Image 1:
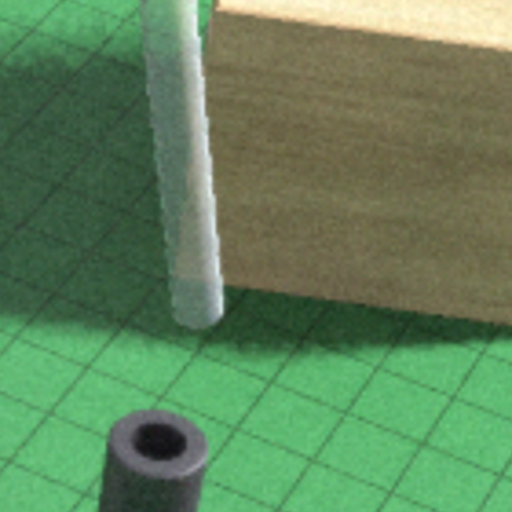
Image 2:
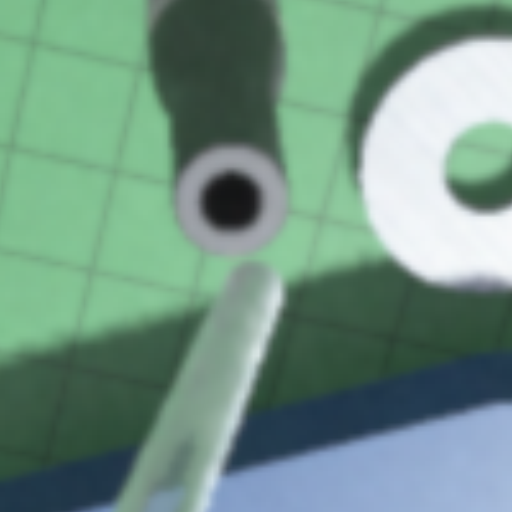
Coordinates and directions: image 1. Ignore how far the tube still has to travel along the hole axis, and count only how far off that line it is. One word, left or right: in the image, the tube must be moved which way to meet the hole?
left

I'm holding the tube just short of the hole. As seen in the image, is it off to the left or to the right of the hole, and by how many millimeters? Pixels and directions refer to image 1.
To the right, 2.3 mm

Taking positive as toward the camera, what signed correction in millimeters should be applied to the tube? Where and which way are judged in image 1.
+1.3 mm

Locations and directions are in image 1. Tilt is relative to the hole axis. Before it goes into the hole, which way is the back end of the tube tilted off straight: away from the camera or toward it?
The back end is tilted 6° toward the camera.

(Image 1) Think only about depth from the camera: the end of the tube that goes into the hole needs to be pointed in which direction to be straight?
Toward the camera

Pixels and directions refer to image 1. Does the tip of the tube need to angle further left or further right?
Further left

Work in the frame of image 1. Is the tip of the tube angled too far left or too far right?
Too far right
